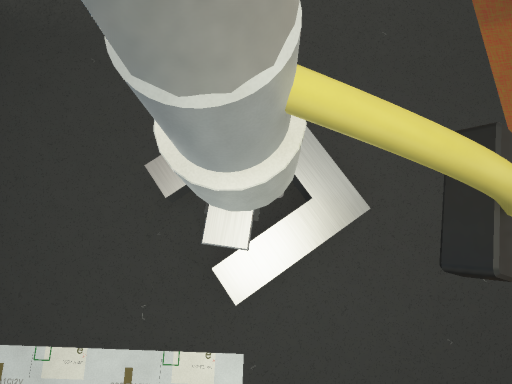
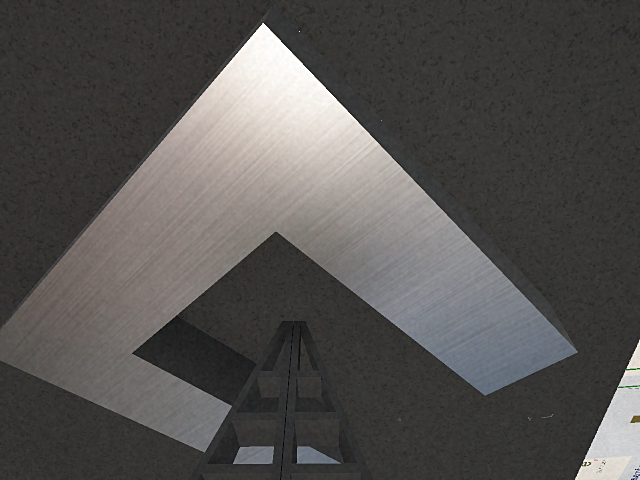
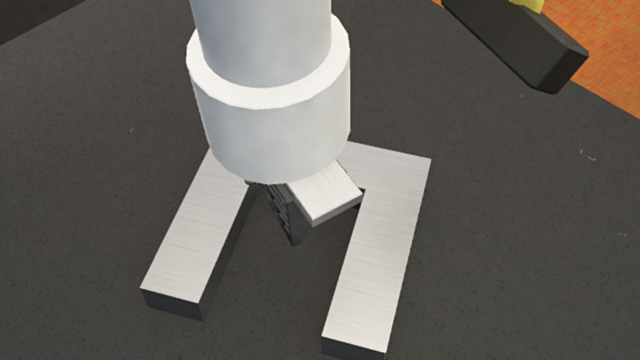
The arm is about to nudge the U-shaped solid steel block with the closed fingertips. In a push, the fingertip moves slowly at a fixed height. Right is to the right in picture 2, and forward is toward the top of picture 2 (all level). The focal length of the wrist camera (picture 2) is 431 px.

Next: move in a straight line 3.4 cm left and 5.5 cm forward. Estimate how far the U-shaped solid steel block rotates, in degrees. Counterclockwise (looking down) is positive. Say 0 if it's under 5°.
0

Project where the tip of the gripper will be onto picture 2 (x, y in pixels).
(137, 161)

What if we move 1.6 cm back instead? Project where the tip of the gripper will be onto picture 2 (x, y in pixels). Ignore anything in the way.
(295, 359)
